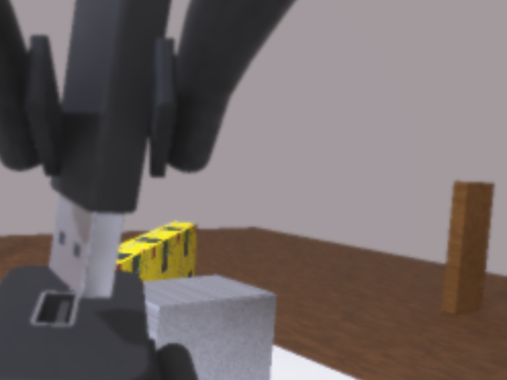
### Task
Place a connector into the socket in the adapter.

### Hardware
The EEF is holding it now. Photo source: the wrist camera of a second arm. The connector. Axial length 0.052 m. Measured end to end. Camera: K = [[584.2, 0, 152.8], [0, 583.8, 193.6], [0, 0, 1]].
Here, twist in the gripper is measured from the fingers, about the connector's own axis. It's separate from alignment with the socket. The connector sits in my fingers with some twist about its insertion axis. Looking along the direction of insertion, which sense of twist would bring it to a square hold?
Clockwise

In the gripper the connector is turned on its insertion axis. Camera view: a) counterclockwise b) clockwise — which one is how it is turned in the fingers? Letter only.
a

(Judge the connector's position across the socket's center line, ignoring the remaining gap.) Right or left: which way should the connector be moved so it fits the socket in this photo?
left

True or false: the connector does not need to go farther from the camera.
False

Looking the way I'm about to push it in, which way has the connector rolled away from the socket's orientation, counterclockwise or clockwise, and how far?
Counterclockwise, 28°.

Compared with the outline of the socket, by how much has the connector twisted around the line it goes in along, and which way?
Anticlockwise, 28°.

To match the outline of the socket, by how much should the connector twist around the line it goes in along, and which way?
Clockwise, 28°.

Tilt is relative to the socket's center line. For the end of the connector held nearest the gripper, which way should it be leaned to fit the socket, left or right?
left

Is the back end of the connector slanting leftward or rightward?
It slants rightward.

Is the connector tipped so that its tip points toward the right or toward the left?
Its tip points toward the left.
